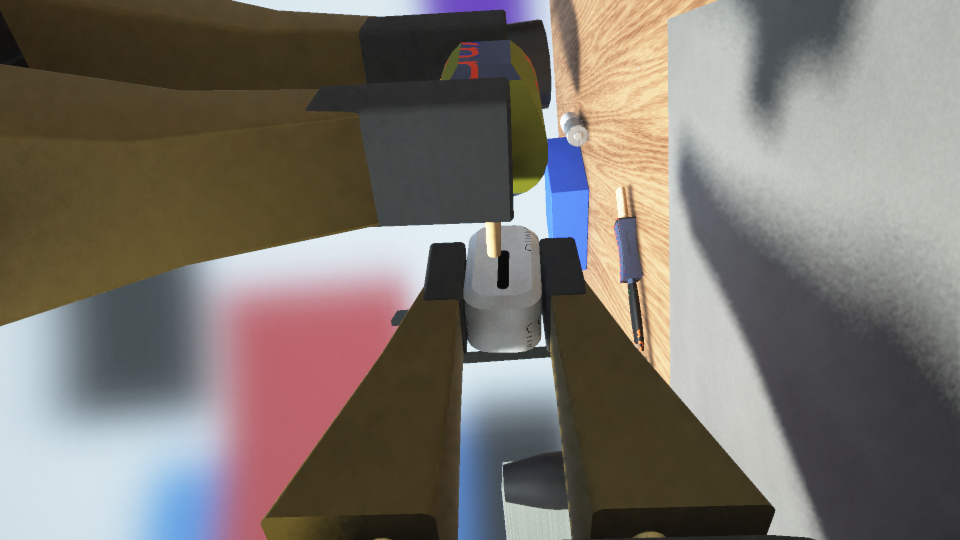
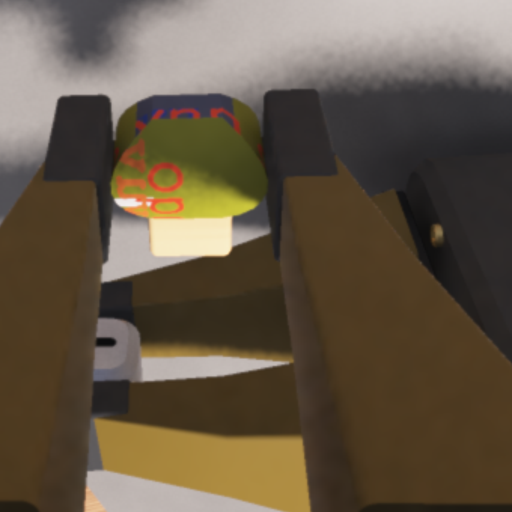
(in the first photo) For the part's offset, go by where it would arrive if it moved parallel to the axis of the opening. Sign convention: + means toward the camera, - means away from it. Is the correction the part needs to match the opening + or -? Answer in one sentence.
The correction is -.
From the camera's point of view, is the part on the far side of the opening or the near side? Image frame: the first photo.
The near side
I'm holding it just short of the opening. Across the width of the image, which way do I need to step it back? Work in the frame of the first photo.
To the right.
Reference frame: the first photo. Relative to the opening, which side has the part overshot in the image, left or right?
Left
